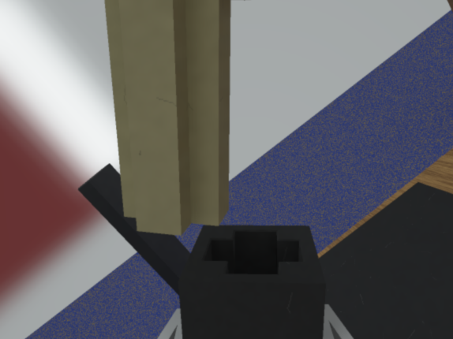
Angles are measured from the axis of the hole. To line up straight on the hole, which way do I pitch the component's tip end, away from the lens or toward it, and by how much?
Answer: Toward the lens, 2°

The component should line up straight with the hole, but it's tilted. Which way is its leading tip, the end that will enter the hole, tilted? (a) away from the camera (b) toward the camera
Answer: a

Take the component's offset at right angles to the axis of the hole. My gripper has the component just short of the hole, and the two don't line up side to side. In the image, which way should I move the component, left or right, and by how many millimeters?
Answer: Right, 18.1 mm

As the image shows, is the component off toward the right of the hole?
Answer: No

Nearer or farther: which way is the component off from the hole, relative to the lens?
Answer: Nearer

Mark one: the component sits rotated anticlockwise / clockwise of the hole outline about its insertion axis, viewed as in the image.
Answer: clockwise

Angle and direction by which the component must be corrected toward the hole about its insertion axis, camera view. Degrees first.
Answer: 7° counterclockwise

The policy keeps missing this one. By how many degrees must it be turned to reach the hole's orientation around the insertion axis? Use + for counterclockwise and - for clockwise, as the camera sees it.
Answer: 7°

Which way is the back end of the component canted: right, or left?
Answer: It's canted right.
